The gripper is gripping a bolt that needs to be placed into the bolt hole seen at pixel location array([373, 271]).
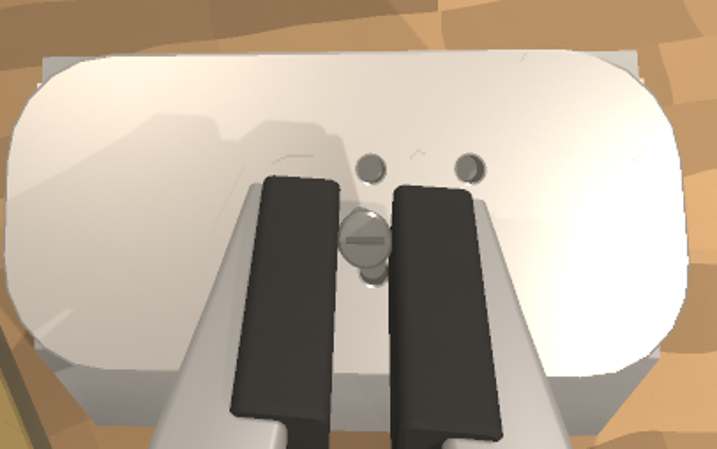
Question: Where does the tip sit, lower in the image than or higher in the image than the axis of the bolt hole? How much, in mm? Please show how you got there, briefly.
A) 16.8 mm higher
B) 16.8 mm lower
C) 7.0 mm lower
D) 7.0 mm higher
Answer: Tip at [361, 218], bolt hole at [373, 271]
Gap along the axis ≈ 6.2 mm
Pushed straight in, it lands at [360, 215]
Its miss has a component of 56.2 px up in the image
Scale that way ≈ 8.08 px/mm
Offset = 56.2 / 8.08 = 7.0 mm
=> D

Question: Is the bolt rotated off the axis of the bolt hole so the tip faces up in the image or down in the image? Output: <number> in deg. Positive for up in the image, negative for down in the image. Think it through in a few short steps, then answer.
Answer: Tip at [361, 218]
20 mm back along its center line: [364, 236]
If it were straight, that would be at [365, 231]
The difference has a component of 4.4 px down in the image
At about 9.77 px/mm, that's 4.4 / 9.77 = 0.5 mm
Its tail end leans asin(0.5 / 20) = 1° that way, so its tip points up in the image
=> 1

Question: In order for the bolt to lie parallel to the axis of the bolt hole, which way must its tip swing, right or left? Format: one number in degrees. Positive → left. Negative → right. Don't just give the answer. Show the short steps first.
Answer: Tip at [361, 218]
20 mm back along its center line: [364, 236]
If it were straight, that would be at [365, 231]
The difference has a component of 0.8 px left
At about 9.47 px/mm, that's 0.8 / 9.47 = 0.1 mm
Its tail end leans asin(0.1 / 20) = 0° that way
=> 0

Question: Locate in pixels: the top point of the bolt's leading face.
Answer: [360, 206]

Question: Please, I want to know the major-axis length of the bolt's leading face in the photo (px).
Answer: 24

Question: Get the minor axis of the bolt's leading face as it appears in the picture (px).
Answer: 23

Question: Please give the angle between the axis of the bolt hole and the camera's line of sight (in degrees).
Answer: 7

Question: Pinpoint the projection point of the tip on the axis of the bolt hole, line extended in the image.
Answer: [375, 277]

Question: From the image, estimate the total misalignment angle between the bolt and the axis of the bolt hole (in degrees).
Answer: 1
